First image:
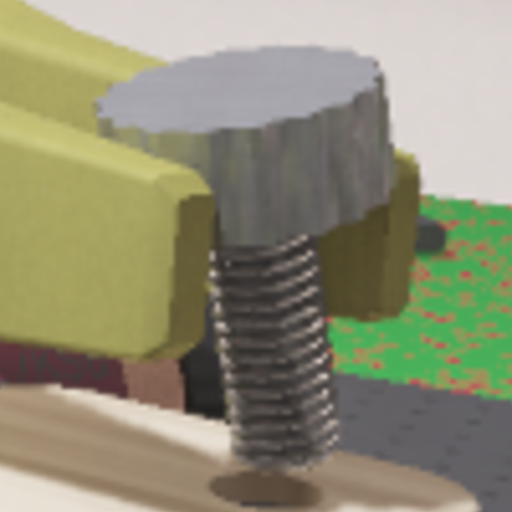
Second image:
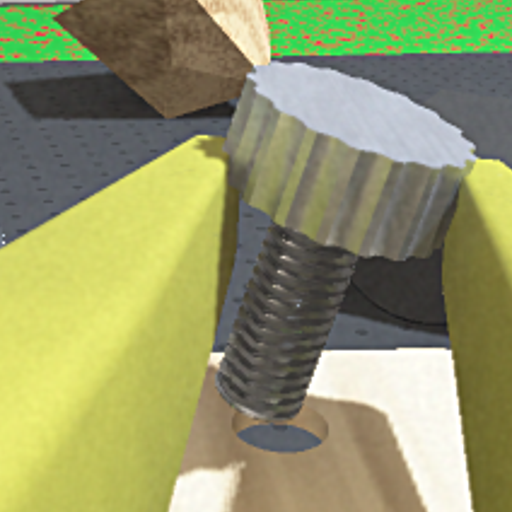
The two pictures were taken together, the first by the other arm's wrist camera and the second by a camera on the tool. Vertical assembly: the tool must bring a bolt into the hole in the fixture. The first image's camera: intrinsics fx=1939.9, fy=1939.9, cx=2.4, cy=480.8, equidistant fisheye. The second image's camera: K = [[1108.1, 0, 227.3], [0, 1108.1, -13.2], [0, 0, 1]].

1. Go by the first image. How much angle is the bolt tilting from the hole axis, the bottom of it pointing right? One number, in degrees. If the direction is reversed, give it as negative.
12
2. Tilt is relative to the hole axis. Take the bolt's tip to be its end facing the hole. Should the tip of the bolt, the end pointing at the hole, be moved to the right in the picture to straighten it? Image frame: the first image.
No
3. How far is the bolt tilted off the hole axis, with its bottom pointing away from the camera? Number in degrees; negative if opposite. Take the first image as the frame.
11
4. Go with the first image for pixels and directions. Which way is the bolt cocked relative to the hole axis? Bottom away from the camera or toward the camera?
away
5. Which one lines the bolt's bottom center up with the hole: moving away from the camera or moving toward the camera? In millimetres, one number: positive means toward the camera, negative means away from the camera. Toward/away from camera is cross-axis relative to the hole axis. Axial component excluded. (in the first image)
2.3
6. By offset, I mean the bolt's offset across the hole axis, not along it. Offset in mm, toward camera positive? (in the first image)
-2.3 mm
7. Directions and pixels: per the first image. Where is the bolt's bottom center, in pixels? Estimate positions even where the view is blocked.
(287,448)
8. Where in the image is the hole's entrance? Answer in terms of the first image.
(266,490)
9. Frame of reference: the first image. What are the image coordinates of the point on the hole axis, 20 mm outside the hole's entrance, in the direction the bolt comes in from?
(288,268)
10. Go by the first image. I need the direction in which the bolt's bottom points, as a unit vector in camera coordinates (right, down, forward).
[0.18, 0.88, 0.44]
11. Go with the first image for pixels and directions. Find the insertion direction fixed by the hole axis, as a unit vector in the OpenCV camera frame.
[-0.06, 0.95, 0.32]
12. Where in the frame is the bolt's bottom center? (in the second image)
(256,394)
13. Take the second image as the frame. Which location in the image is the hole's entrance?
(280,425)
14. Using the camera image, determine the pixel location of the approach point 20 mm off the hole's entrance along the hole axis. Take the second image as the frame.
(291,246)
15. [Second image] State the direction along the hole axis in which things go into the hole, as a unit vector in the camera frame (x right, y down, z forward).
[-0.05, 0.99, 0.15]
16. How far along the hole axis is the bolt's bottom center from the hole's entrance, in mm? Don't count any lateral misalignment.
3.4 mm
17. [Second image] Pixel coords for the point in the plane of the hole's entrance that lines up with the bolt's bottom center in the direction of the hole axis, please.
(254,424)
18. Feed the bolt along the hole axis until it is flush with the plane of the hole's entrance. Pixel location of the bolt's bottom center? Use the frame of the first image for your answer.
(283,484)
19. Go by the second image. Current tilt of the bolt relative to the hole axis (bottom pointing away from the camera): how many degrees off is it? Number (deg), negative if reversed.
3
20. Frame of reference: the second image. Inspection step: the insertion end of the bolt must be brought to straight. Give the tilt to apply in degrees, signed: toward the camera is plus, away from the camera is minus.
3°
